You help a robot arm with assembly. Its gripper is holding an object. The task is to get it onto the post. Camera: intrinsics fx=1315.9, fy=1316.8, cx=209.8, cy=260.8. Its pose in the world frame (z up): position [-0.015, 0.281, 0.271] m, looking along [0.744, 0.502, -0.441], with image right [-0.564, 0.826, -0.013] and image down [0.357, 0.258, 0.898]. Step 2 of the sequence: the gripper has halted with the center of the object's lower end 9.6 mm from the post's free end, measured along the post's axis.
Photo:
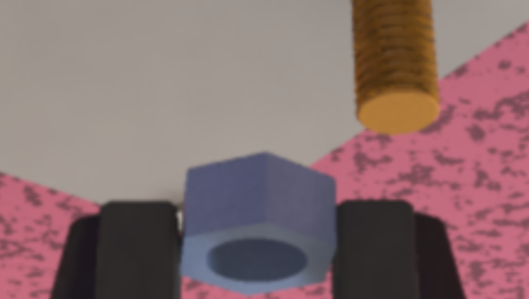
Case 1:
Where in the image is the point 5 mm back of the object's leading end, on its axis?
(256, 242)
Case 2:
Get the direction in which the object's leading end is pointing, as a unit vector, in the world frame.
[-0.02, 0.00, -1.00]
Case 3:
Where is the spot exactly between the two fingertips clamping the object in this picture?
(256, 226)
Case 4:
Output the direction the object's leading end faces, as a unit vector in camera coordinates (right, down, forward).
[0.03, -0.90, 0.43]
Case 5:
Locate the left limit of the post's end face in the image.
(356, 115)
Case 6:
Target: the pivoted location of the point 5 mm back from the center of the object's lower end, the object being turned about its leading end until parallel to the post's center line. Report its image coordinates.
(257, 242)
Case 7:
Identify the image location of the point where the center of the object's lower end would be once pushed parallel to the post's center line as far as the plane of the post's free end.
(256, 100)
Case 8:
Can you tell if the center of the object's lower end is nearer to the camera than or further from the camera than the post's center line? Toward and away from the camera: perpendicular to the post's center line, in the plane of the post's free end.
Nearer
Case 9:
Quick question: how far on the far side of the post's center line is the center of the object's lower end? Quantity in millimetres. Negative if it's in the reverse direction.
-3
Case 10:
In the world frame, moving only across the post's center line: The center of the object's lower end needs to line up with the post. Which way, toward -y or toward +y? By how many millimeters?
+y, 12 mm
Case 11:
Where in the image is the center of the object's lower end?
(256, 191)
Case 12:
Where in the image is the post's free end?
(397, 114)
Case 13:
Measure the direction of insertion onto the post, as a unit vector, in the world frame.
[0.00, 0.00, -1.00]
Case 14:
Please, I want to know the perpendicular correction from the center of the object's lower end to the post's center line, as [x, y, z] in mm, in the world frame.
[-5.7, 12.1, 0.0]
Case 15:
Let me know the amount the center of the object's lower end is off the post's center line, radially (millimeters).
13 mm
